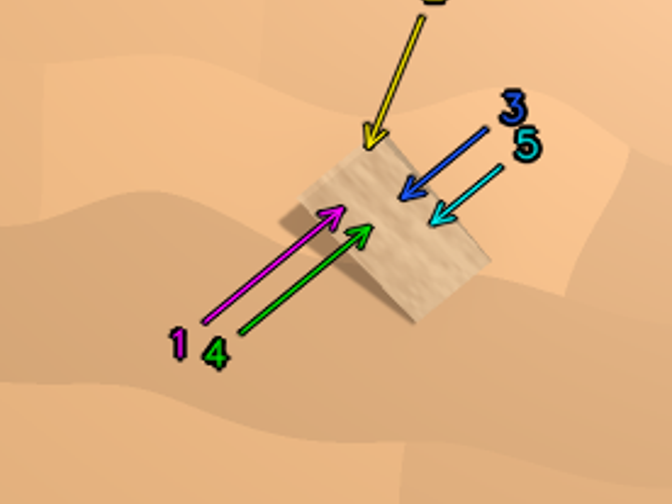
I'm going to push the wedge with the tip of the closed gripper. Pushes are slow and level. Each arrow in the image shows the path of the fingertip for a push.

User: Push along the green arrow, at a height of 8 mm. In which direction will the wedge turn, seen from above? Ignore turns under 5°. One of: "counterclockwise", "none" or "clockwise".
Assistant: none
